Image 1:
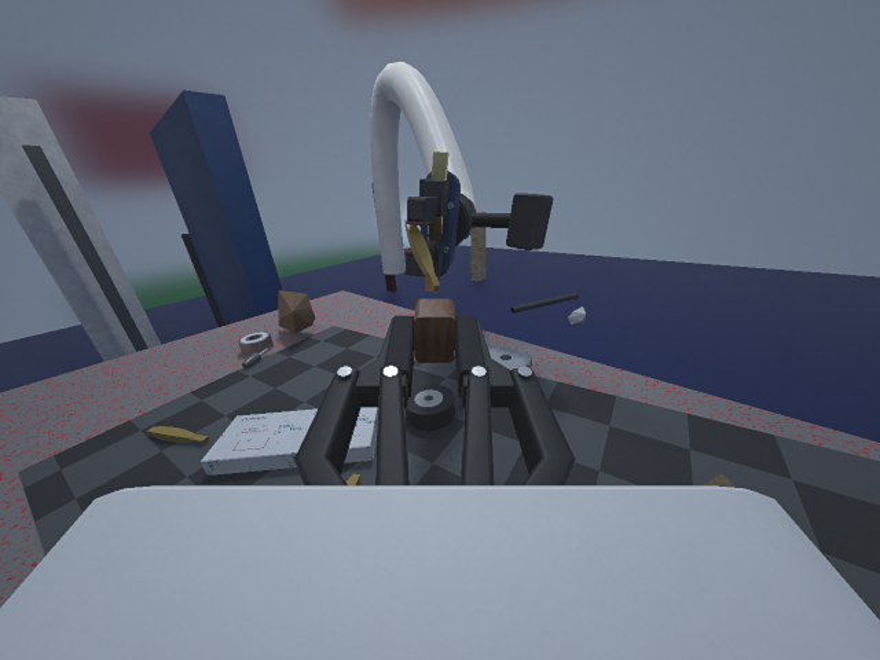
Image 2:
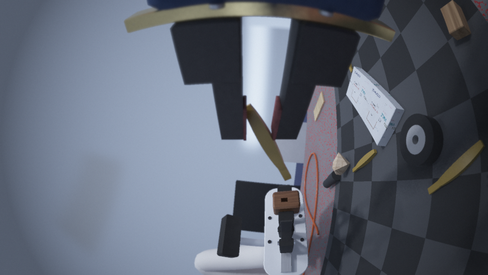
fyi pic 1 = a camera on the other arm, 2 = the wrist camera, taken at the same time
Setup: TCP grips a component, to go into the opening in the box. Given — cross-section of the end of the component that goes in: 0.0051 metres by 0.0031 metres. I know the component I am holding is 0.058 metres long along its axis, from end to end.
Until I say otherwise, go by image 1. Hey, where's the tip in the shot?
(436, 288)
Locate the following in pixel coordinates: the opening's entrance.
(436, 317)
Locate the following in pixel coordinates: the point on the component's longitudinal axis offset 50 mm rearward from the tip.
(411, 230)
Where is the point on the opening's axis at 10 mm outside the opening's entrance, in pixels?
(436, 306)
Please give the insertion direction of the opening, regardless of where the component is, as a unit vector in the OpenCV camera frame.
[0.00, 0.60, -0.80]
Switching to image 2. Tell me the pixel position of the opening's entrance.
(284, 199)
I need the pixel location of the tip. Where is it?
(288, 178)
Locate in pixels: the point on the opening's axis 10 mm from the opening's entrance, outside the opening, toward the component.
(284, 194)
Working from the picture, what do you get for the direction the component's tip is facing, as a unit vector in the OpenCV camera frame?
[0.50, 0.81, 0.30]
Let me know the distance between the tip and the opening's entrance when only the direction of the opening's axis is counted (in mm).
34 mm
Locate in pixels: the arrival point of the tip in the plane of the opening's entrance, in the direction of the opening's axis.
(288, 199)
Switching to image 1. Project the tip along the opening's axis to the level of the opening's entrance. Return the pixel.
(436, 323)
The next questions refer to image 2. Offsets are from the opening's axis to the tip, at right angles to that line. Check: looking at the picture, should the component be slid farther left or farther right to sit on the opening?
Farther left
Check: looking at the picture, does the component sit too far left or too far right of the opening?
Too far right
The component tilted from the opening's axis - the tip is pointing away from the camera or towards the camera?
towards
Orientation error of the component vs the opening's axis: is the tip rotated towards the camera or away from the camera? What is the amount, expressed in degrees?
towards, 18 degrees
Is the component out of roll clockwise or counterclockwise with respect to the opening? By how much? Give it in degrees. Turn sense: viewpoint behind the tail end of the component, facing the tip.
Unclear from this view: probably between 13 degrees clockwise and 22 degrees counterclockwise. A closer look or another angle would help.
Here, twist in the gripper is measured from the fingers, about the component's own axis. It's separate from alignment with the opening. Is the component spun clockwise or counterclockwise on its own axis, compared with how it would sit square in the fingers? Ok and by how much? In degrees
Can't tell exactly from this view: probably between 23 degrees clockwise and 11 degrees counterclockwise. I'd look again from closer, or from another side.
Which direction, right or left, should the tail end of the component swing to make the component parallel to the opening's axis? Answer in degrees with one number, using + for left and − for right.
-22
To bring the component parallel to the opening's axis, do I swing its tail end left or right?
right
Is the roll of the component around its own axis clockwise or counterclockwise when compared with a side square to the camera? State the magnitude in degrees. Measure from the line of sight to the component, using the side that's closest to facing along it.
Hard to tell from this view: somewhere between 47 degrees clockwise and 2 degrees clockwise. A closer look or another angle would help.
